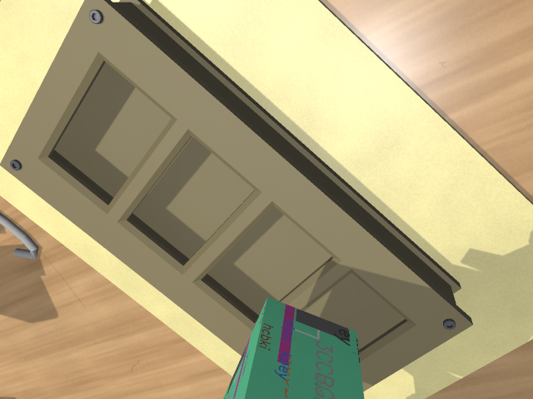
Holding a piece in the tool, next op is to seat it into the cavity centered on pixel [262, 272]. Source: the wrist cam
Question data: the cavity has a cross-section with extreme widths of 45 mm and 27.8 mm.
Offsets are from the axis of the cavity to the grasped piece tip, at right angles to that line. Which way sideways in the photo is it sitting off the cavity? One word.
right
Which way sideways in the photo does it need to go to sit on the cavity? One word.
left
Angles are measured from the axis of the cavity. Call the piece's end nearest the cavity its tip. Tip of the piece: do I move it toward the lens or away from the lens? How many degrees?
Toward the lens, 6°
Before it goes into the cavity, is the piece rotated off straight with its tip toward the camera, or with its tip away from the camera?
It's rotated with its tip away from the camera.
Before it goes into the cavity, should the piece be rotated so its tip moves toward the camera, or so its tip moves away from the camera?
It should be rotated so its tip moves toward the camera.
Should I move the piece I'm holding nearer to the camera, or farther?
I should move it nearer.
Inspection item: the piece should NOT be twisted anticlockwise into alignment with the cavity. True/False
True
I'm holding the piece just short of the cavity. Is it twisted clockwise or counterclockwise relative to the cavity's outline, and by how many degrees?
Counterclockwise, 20 degrees.
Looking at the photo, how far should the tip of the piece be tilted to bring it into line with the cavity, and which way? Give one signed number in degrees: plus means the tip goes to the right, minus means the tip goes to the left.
3°
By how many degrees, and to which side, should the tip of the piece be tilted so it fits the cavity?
3° to the right
